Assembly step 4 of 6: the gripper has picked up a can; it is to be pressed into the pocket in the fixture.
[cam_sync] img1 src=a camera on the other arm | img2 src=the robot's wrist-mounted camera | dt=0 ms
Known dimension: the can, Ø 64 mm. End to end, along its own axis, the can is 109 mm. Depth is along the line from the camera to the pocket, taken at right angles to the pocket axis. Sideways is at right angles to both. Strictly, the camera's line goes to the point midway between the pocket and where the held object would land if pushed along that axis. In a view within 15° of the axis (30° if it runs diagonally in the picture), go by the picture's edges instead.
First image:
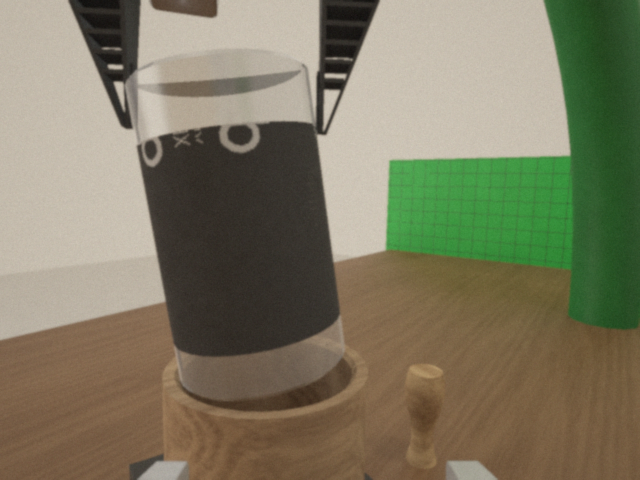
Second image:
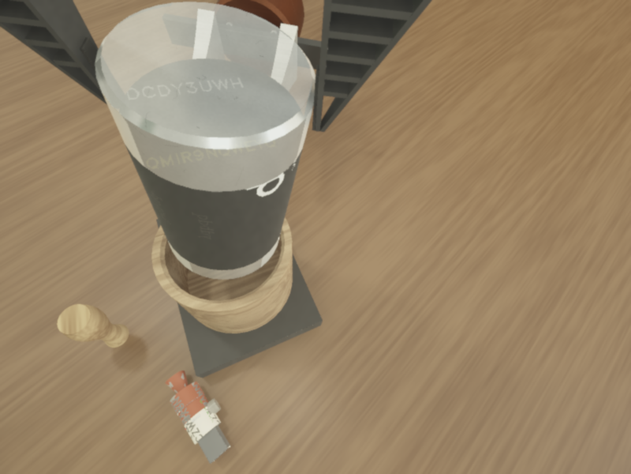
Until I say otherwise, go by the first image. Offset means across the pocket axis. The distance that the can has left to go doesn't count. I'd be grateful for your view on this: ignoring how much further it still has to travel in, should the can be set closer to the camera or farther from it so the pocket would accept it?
farther

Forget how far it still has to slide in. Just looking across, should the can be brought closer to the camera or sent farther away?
farther away

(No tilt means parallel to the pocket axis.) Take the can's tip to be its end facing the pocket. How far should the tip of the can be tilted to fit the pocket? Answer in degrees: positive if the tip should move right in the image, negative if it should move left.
-9°

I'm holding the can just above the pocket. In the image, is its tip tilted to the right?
Yes

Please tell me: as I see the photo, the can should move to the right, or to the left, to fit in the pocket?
To the right
